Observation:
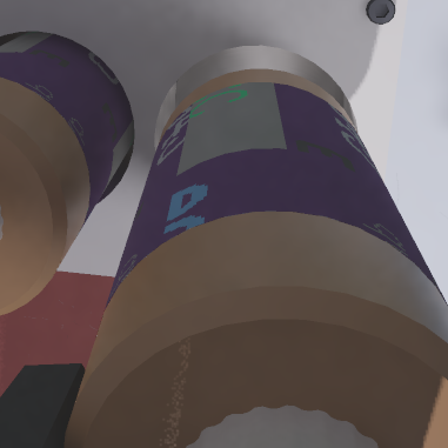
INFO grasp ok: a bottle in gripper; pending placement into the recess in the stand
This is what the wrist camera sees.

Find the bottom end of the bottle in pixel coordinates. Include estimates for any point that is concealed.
(257, 165)
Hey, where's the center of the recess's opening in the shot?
(254, 145)
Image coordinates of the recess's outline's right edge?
(358, 153)
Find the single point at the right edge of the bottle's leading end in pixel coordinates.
(350, 171)
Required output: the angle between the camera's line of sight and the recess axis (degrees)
19 deg
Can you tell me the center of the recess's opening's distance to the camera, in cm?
16.9 cm
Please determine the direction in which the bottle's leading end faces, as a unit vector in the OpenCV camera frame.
[0.09, -0.27, 0.96]
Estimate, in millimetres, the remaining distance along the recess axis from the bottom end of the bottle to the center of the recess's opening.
16.1 mm
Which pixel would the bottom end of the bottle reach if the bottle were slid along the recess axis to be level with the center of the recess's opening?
(259, 141)
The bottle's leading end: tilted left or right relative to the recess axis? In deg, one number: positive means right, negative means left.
-3
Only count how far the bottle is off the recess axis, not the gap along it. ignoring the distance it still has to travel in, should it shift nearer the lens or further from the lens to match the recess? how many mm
further from the lens, 1.1 mm
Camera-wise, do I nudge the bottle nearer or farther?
farther
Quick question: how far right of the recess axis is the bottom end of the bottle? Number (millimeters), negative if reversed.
1.0
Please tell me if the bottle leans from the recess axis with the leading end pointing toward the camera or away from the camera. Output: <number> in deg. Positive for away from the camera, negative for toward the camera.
0
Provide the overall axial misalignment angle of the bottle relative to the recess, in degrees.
3 deg
